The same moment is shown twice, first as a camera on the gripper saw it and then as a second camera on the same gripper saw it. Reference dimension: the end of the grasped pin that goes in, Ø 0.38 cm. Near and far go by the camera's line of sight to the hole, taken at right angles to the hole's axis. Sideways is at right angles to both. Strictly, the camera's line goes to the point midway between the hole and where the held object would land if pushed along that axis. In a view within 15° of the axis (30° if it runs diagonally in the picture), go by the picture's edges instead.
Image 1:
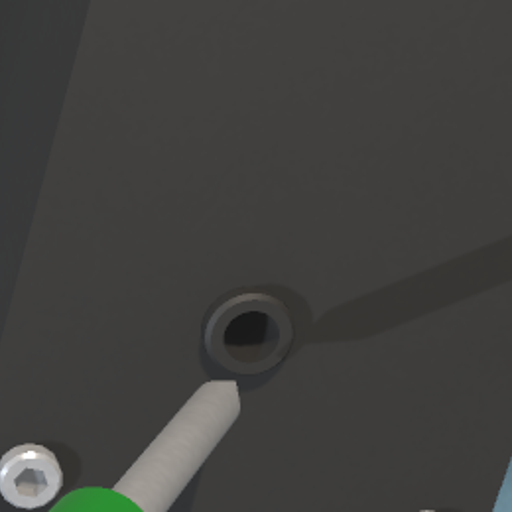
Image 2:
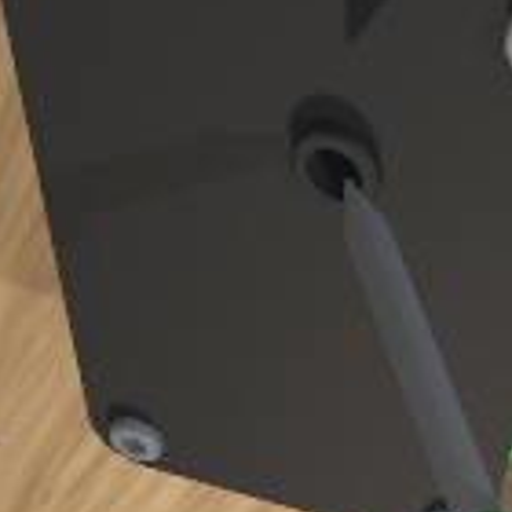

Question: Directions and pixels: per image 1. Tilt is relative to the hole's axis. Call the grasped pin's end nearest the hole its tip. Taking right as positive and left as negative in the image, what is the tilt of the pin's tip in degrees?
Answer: 20°
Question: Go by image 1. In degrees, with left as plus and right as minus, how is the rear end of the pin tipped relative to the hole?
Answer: +20°
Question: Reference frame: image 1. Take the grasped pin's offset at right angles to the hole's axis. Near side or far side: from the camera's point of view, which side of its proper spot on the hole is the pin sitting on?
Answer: Far side
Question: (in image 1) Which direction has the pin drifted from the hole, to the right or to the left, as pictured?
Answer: It has drifted to the left.
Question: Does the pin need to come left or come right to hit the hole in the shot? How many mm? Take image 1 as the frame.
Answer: Right, 3 mm
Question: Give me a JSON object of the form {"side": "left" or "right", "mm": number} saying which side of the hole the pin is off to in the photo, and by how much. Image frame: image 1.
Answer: {"side": "left", "mm": 3}
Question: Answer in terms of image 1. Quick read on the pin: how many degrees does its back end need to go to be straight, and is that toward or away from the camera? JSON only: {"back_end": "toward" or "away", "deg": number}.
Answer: {"back_end": "away", "deg": 24}
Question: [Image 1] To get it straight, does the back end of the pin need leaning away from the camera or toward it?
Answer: Away from the camera
